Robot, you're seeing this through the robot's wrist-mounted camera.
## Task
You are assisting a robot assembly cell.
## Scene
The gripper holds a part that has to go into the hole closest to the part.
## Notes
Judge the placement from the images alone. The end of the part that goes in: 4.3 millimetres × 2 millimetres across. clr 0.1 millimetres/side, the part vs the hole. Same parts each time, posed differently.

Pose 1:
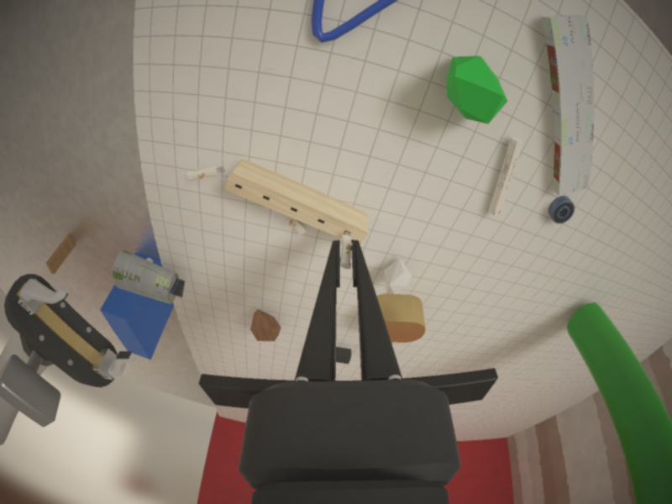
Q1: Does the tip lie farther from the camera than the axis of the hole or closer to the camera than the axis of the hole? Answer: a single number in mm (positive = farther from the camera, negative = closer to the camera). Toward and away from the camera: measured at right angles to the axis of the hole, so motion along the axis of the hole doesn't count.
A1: -0.1

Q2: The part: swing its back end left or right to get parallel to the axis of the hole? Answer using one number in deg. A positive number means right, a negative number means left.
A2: 0

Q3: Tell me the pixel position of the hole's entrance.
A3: (347, 232)

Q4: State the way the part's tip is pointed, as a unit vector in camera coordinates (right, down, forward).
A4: [0.06, -0.69, 0.72]

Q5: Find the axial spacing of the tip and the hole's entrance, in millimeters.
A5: 0.6 mm

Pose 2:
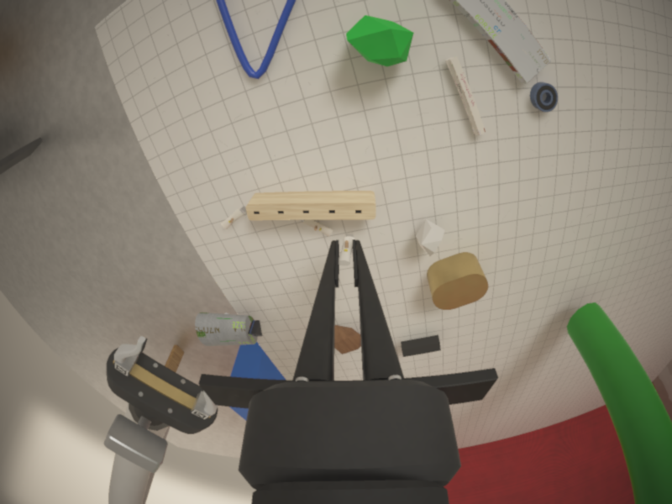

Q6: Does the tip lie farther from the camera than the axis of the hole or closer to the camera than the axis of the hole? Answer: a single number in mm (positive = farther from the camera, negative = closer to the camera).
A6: 3.9

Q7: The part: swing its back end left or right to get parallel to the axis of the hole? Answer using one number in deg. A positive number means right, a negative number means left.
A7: 6

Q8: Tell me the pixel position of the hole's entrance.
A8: (358, 211)

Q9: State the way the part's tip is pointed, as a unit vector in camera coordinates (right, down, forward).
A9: [0.16, -0.60, 0.79]

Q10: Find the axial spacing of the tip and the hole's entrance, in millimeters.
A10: 27.3 mm

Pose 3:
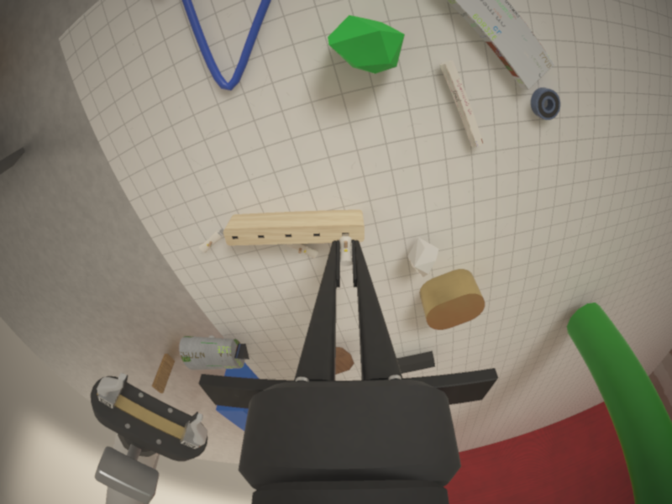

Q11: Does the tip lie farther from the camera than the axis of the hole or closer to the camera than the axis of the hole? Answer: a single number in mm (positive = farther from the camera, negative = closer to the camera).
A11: 0.0

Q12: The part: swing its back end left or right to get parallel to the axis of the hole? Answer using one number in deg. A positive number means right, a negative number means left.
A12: 0

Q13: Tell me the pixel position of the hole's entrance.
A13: (345, 234)

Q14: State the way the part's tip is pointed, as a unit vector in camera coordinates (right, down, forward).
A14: [0.00, -0.60, 0.80]

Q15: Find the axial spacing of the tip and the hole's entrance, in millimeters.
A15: 0.8 mm

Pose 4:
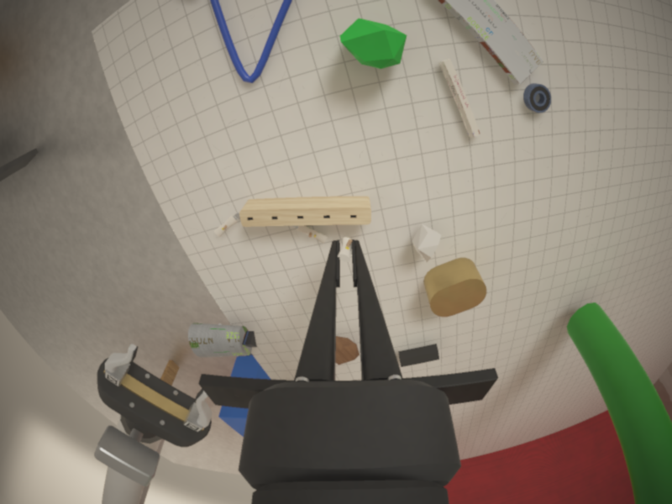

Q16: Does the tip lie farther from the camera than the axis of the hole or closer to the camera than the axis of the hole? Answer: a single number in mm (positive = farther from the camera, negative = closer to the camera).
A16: 5.9

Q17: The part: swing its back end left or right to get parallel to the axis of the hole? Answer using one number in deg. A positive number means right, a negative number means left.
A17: 5

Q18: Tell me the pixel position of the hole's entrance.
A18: (353, 216)

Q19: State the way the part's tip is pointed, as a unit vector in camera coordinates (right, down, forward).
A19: [0.12, -0.43, 0.89]

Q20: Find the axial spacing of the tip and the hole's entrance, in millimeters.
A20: 22.2 mm

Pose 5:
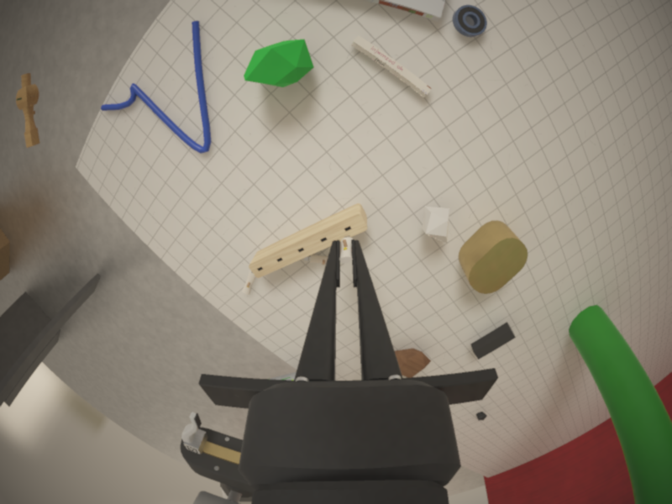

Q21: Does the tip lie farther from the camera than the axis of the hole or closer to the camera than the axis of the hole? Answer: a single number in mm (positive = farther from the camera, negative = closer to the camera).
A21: 1.6

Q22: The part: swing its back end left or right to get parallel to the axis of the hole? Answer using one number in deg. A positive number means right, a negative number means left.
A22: 0

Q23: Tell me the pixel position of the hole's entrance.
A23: (347, 228)

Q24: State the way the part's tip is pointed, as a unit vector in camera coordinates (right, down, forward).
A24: [0.06, -0.49, 0.87]

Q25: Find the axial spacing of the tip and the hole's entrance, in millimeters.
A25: 10.2 mm

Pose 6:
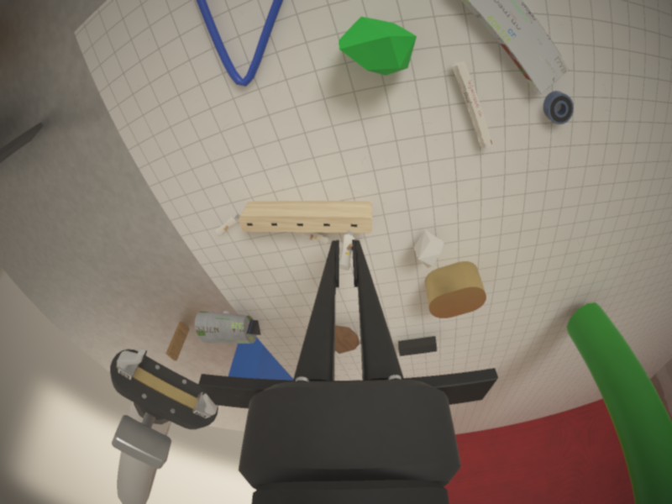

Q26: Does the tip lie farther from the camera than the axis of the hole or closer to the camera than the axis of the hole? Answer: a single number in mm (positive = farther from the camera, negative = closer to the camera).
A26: -4.4

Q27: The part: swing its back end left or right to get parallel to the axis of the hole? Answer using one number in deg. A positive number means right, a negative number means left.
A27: 5

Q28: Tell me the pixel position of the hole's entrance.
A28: (354, 225)

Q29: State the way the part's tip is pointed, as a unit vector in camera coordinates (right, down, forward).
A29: [0.16, -0.74, 0.65]

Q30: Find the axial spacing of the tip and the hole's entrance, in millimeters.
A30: 13.8 mm
